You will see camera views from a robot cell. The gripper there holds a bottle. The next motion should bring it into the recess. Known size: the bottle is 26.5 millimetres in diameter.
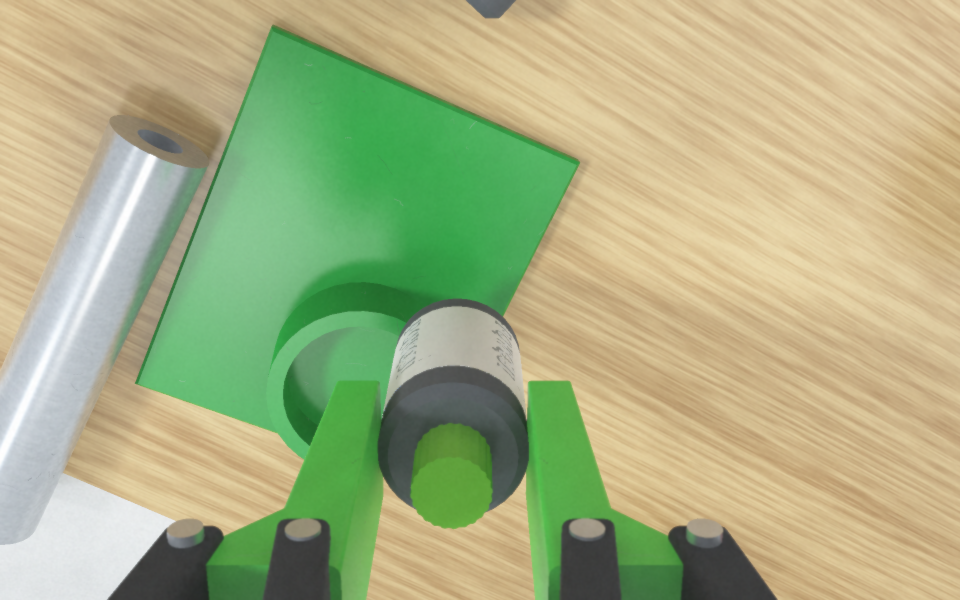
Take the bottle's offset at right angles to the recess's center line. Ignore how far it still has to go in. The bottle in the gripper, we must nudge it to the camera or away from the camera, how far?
Away from the camera, 12.5 mm.

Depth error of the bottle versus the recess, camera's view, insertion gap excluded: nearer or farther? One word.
nearer

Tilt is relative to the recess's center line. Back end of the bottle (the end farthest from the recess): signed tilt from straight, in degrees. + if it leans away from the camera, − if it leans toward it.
-3°

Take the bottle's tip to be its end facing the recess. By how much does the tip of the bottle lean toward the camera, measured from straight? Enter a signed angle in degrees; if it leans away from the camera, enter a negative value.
-3°

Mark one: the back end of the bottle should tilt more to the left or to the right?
right

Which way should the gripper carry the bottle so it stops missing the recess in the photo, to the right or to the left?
It should carry it to the left.

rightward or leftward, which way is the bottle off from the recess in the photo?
rightward
